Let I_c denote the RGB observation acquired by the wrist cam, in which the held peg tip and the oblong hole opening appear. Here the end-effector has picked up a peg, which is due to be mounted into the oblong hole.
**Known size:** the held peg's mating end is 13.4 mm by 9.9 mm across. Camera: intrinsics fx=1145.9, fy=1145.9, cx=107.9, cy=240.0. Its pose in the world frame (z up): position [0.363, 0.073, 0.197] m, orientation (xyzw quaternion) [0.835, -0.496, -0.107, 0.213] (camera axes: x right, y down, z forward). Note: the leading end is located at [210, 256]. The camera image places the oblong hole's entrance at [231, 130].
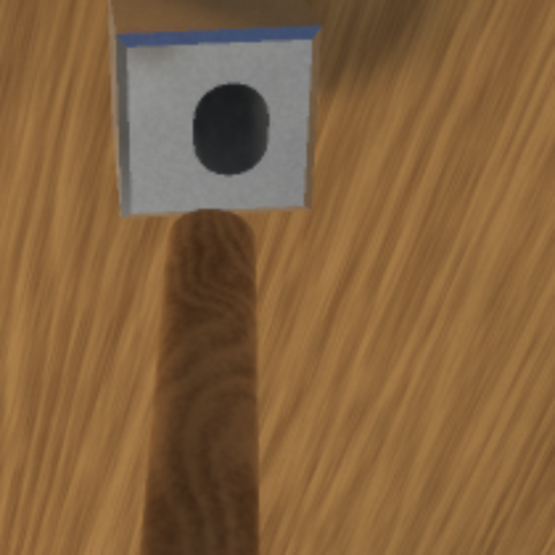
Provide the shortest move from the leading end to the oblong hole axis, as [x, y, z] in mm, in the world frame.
[1.4, -8.7, 0.0]
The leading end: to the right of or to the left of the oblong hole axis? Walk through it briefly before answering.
Leading end at [210, 256], oblong hole at [231, 130]
Gap along the axis ≈ 44.7 mm
Pushed straight in, it lands at [175, 112]
Its miss has a component of 47.9 px to the left
Scale that way ≈ 6.82 px/mm
Offset = 47.9 / 6.82 = 7.0 mm
So: Left
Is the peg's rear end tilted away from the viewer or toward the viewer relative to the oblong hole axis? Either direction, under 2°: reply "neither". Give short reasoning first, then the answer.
Leading end at [210, 256]
30 mm back along its center line: [202, 460]
If it were straight, that would be at [248, 416]
The difference has a component of 36.2 px away from the viewer
At about 8.91 px/mm, that's 36.2 / 8.91 = 4.1 mm
Its rear end leans asin(4.1 / 30) = 8° that way, so its leading end points toward the viewer
So: Away
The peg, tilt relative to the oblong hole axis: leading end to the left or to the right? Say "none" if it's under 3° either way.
Right
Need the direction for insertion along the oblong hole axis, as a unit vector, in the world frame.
[0.00, 0.00, -1.00]
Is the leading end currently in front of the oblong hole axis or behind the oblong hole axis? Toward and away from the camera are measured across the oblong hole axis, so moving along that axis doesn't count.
In front
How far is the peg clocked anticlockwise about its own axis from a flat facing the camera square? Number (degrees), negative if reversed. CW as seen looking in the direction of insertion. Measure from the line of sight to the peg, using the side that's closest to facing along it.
-1
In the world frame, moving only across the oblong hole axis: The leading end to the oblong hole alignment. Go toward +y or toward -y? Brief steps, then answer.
Move to the right ≈ 7.0 mm, along [0.72, -0.69, 0.00]
Move away from the viewer ≈ 5.3 mm, along [-0.69, -0.72, 0.00]
y: 7.0 × -0.69 + 5.3 × -0.72 = -8.6 mm
So: -y
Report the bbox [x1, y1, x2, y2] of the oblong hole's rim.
[193, 83, 269, 175]
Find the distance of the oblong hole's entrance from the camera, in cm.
17.1 cm
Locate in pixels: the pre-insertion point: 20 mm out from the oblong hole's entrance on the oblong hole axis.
[250, 186]
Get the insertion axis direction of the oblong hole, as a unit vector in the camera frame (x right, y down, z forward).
[-0.03, -0.46, 0.89]
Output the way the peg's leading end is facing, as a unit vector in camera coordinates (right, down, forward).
[0.09, -0.61, 0.78]
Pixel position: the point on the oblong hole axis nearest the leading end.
[281, 278]
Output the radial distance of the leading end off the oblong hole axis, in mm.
8.8 mm
